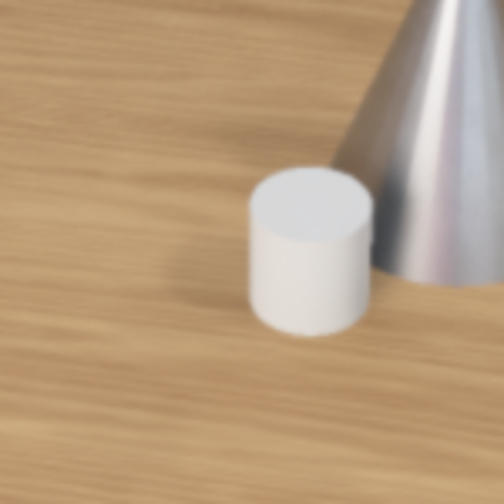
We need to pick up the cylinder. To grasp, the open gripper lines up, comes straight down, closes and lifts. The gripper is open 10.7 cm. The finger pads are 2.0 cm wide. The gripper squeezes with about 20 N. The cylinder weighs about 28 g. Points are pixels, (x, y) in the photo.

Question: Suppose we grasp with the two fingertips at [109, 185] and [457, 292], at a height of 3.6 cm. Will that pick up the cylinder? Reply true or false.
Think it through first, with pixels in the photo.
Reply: Way in: clear.
Between the pads: nothing. They close 0.2 cm short of it.
Answer: false
